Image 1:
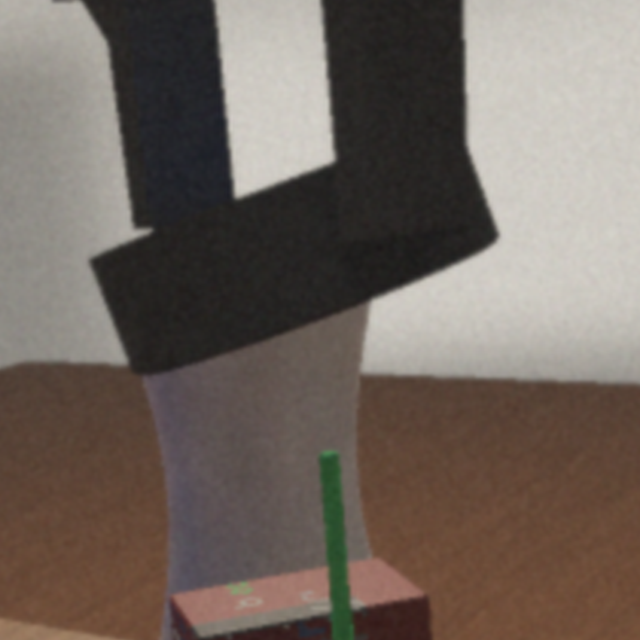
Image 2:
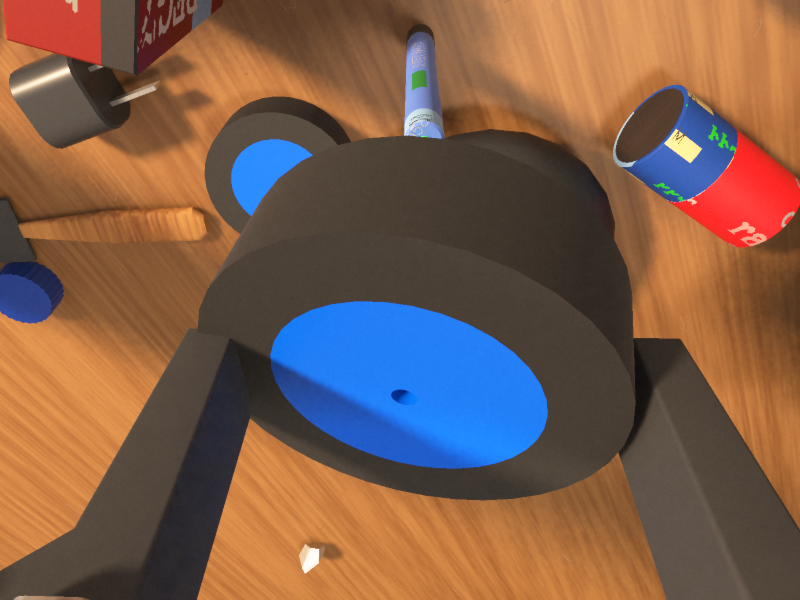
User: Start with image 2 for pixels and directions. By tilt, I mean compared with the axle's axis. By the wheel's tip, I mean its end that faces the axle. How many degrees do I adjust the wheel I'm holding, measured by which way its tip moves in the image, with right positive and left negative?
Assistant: -12.7°
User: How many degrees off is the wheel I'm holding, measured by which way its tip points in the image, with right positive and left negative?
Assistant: 12.7°
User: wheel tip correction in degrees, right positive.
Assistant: -12.7
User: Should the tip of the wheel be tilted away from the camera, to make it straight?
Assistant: Yes
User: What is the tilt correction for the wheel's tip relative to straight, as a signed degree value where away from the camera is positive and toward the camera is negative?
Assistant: +10.8°
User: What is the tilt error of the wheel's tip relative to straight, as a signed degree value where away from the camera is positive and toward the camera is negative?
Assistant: -10.8°
